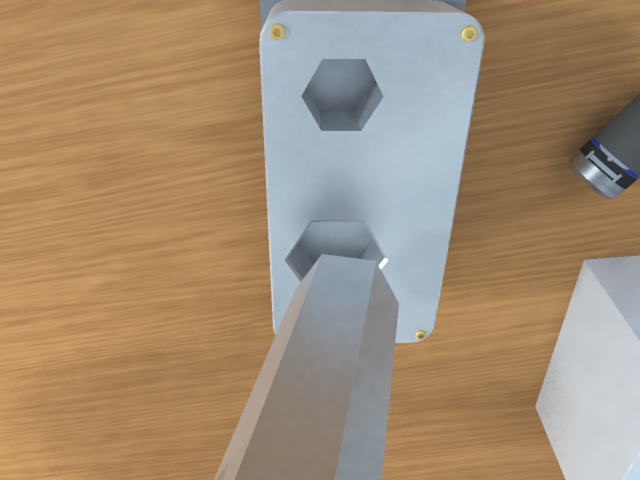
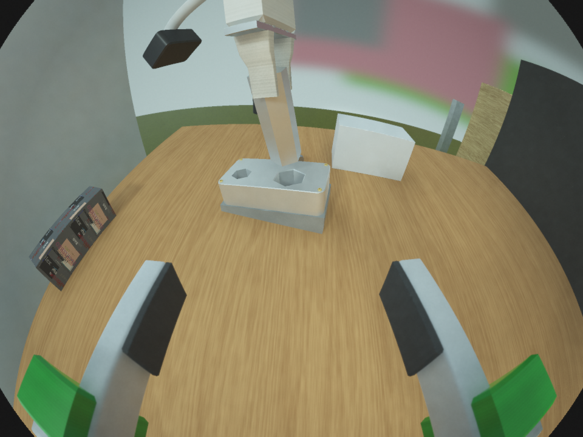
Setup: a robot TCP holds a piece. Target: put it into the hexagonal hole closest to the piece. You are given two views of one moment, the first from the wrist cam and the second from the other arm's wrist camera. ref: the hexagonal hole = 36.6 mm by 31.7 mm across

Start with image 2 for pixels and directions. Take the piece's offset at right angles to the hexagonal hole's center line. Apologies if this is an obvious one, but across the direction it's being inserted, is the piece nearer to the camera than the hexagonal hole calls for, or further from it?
further

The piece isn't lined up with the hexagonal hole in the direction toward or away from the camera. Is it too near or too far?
Too far

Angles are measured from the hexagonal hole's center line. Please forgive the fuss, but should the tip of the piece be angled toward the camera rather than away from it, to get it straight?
Yes

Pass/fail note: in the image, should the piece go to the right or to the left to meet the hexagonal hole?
To the right

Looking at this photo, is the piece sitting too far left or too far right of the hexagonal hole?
It's sitting too far left.

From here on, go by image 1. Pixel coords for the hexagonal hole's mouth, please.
(336, 259)

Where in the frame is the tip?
(346, 296)

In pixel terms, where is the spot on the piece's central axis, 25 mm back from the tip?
(333, 346)

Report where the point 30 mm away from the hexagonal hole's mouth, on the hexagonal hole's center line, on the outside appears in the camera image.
(341, 311)

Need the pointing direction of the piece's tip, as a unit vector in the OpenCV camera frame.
[0.19, -0.47, 0.86]

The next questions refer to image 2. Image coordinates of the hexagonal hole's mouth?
(289, 177)

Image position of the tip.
(286, 156)

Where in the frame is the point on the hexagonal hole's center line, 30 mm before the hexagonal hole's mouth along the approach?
(287, 153)

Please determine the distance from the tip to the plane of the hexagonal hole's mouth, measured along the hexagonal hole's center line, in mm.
25

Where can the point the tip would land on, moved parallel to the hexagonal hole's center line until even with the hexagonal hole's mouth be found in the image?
(287, 176)

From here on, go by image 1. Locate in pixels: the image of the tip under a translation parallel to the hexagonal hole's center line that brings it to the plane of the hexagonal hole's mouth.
(341, 254)

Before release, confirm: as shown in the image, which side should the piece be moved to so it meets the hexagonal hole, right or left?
Left

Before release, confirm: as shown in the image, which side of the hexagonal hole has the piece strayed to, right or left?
Right
